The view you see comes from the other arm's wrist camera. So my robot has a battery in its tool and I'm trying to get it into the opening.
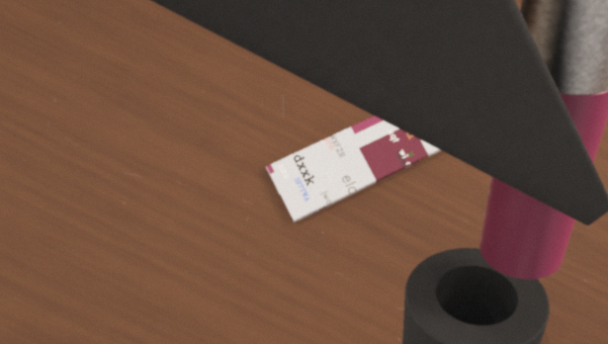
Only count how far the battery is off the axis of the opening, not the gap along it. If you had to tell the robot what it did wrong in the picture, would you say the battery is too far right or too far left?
I'd say it's too far right.
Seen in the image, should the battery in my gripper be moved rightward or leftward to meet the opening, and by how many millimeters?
Leftward, 6.0 mm
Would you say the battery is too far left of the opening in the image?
No
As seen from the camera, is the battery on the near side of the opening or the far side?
far
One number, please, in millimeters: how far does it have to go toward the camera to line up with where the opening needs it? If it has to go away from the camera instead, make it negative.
+4.0 mm
